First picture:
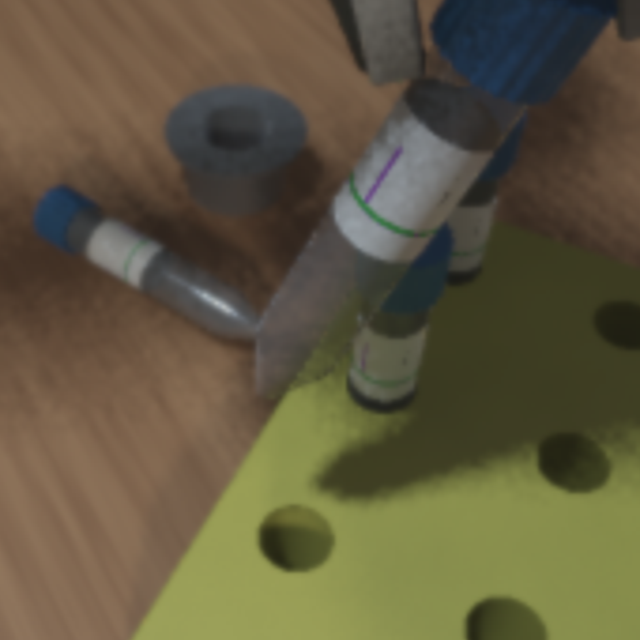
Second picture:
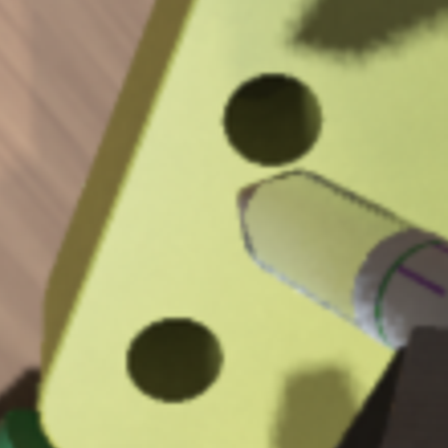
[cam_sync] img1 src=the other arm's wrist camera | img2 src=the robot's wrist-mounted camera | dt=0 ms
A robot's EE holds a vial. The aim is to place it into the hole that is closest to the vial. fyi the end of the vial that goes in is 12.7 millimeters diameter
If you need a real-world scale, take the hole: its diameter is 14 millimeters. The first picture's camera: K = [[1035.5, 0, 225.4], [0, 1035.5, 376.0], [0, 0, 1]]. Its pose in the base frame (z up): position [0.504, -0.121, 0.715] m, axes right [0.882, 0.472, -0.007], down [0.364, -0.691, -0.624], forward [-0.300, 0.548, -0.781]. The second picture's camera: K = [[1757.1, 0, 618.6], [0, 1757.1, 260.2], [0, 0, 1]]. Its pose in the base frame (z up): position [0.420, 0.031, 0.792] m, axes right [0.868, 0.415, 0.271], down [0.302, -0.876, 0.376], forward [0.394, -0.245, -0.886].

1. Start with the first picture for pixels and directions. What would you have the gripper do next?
Tilt the vial's rear end 22° left and 3° closer to the camera, pivoting on its tip. Move the vial 7 mm right and 3 mm closer to the camera. Then guide it straight in.
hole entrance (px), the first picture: x=295, y=538
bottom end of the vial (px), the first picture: x=265, y=390
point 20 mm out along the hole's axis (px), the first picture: x=301, y=477
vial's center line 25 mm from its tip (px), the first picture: x=337, y=284
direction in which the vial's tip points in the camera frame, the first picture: [-0.37, 0.59, 0.72]
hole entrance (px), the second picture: x=273, y=120
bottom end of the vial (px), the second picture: x=247, y=197
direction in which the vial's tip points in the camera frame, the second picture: [-0.61, -0.28, 0.74]
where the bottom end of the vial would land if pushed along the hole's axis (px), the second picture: x=224, y=102
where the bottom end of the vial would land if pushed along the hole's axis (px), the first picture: x=260, y=521

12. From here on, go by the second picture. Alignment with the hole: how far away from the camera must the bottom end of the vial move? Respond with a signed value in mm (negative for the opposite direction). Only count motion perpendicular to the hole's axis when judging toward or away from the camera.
4

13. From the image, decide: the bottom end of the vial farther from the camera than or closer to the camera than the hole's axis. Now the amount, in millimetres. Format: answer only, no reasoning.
4 mm closer

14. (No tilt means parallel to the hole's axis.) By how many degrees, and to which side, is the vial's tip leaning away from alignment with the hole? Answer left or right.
22 degrees, left

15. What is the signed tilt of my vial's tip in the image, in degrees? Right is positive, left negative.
-22°

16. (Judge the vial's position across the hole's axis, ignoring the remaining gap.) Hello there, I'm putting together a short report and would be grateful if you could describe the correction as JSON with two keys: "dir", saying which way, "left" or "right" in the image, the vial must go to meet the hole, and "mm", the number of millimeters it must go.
{"dir": "right", "mm": 6}

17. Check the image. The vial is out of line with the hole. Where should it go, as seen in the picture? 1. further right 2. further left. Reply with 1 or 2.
1
